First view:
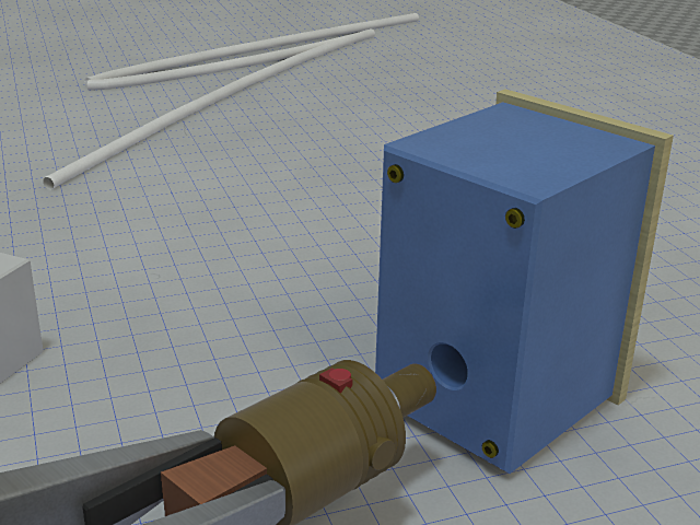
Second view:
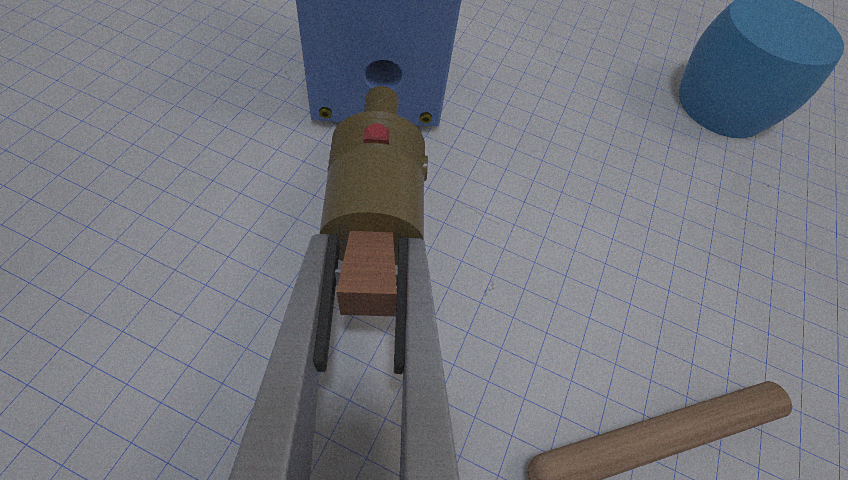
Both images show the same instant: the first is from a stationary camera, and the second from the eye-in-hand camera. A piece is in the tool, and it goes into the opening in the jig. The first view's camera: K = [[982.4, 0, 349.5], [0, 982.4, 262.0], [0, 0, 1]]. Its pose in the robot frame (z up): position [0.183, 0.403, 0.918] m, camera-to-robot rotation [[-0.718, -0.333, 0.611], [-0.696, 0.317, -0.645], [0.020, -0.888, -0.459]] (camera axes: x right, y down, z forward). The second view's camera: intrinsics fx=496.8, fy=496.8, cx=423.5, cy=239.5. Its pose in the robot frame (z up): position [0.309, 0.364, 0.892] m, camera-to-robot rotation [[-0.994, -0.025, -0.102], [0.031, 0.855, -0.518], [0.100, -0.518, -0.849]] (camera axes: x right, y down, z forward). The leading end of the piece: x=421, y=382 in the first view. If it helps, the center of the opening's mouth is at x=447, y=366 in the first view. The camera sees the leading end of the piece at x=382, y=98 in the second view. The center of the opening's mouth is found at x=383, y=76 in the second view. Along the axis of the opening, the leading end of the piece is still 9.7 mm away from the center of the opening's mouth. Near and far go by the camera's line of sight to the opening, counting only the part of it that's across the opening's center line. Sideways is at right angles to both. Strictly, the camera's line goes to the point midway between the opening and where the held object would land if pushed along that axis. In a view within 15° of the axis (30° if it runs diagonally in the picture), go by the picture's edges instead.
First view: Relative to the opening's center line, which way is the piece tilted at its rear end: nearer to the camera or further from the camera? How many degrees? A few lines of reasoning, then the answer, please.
Tip at x=421, y=382
50 mm back along its center line: x=261, y=470
If it were straight, that would be at x=267, y=476
The difference has a component of 2.1 px further from the camera
At about 2.42 px/mm, that's 2.1 / 2.42 = 0.9 mm
Its rear end leans asin(0.9 / 50) = 1° that way, so its tip points nearer to the camera
So: 1 deg further
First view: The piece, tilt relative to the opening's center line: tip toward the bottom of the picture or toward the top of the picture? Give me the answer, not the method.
down
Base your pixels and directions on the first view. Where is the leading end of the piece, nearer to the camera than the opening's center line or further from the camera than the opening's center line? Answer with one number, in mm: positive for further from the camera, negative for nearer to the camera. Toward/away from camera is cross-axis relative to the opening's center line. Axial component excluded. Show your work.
The first view: tip at x=421, y=382, opening at x=447, y=366
The second view: tip at x=382, y=98, opening at x=383, y=76
Let g be the gap along the axis, d the offset away from the first view's camera, and s the offset downward in the first view
s ≈ 0.1 mm
In the first view it looks 7.5 mm out along the axis: 0.74 g + 0.67 d = 7.5
In the second view it looks -0.3 mm across the axis (right is positive): -0.69 d + 0.72 s = -0.3
Solving: g = 9.6 mm, d = 0.5 mm
So: 0.5
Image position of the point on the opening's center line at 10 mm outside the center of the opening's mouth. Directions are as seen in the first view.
x=421, y=382
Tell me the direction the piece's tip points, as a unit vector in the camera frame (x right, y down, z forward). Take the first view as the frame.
[0.72, -0.29, 0.63]
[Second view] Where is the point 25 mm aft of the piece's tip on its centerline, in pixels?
x=377, y=159
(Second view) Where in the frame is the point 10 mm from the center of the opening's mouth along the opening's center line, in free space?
x=383, y=98
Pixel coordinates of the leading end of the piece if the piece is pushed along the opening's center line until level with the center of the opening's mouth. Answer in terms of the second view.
x=382, y=77
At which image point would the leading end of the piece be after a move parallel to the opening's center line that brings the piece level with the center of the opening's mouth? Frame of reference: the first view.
x=446, y=367
